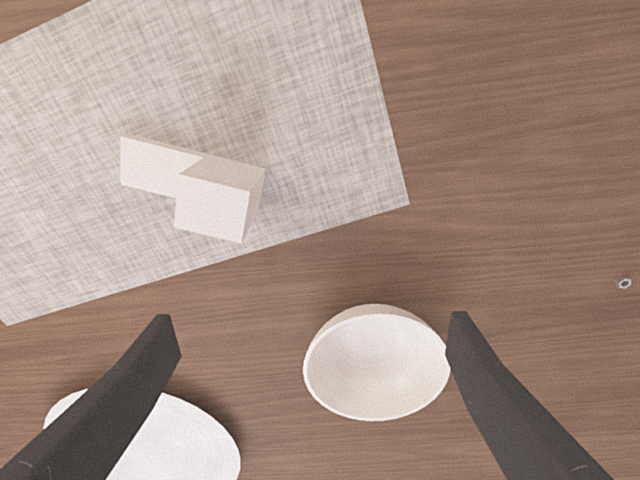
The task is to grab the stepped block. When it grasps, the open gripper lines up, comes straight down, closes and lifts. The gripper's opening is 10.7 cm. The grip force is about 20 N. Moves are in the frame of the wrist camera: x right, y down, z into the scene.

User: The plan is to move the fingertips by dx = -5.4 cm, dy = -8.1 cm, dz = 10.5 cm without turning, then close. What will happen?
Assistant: It's held firmly, and lifts cleanly.

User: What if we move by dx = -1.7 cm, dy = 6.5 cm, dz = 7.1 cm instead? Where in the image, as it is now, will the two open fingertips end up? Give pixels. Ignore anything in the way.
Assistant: (197, 409) and (374, 409)
